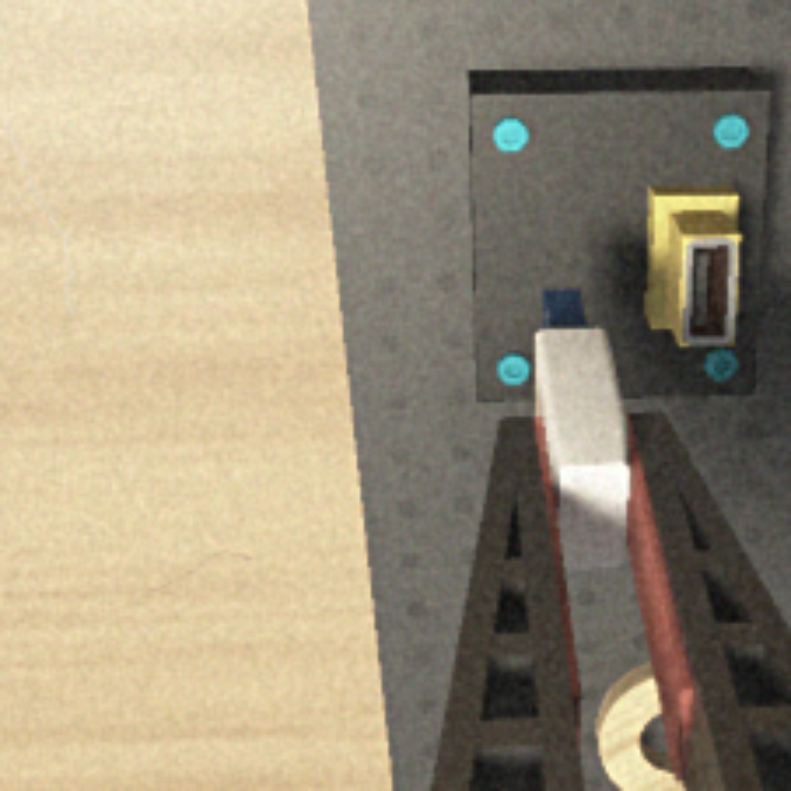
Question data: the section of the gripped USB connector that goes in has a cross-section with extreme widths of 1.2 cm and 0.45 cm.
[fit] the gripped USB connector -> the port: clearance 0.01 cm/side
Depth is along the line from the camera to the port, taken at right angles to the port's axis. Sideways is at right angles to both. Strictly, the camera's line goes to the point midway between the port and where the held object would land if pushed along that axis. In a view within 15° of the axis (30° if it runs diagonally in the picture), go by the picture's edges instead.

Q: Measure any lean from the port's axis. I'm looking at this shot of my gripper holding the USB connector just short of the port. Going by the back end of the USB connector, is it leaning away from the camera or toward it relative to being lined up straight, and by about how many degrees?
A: Away from the camera, 10°

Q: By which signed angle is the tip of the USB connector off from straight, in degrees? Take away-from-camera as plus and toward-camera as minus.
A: -10°

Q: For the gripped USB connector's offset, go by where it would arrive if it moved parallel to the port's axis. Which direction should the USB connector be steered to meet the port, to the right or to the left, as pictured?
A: It should be steered to the right.
